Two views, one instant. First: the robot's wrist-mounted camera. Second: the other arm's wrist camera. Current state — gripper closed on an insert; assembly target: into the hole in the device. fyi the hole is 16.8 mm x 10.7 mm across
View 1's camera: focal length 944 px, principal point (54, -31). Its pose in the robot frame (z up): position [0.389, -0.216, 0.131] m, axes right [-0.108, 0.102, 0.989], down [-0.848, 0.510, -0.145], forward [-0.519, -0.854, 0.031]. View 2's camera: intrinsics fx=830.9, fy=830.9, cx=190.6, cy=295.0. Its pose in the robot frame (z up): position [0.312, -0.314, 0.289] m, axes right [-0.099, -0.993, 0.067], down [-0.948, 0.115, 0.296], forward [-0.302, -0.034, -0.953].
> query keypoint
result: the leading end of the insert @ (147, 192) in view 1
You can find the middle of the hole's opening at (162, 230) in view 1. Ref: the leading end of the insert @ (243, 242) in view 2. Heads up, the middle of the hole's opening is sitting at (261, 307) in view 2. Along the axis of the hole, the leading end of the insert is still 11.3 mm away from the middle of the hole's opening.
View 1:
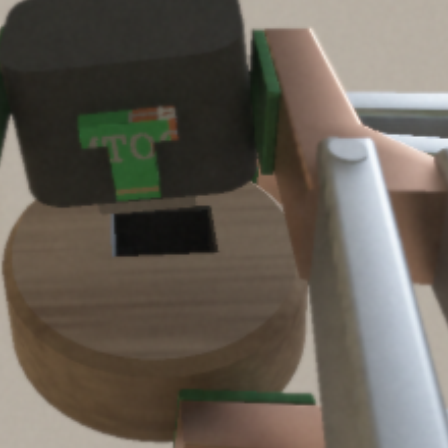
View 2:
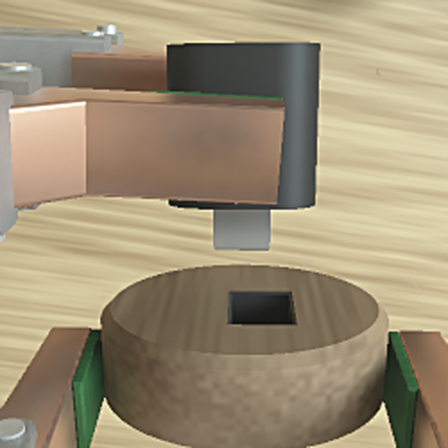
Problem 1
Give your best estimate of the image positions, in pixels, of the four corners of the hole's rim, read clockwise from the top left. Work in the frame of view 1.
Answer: (113, 211), (208, 207), (215, 250), (115, 254)
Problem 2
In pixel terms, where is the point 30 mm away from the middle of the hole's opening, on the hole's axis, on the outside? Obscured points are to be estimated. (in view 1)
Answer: (155, 85)
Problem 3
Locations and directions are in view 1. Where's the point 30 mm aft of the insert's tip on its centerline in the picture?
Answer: (121, 37)
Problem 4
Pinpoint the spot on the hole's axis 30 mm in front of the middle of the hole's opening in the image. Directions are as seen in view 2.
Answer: (263, 138)
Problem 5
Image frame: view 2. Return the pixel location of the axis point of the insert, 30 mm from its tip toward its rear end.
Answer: (245, 67)
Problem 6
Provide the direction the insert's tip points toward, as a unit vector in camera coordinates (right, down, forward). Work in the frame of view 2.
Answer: [0.01, 0.97, 0.24]
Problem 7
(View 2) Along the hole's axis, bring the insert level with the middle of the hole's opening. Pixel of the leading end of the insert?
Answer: (242, 302)
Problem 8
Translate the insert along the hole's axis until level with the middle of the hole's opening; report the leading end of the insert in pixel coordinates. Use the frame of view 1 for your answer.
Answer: (150, 244)
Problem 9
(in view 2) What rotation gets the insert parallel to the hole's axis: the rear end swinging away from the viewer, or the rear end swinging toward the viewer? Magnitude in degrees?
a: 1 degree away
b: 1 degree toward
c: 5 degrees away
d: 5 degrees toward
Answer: d
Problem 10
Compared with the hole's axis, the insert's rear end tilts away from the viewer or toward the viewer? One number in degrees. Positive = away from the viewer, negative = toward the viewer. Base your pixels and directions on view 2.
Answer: 5
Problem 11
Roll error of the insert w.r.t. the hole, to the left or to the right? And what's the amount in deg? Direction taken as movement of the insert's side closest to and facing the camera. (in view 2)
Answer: left, 2 degrees
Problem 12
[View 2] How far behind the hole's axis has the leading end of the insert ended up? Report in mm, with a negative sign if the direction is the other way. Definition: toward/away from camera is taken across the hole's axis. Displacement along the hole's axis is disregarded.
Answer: 2
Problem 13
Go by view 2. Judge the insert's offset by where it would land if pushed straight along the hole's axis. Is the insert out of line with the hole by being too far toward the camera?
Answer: No
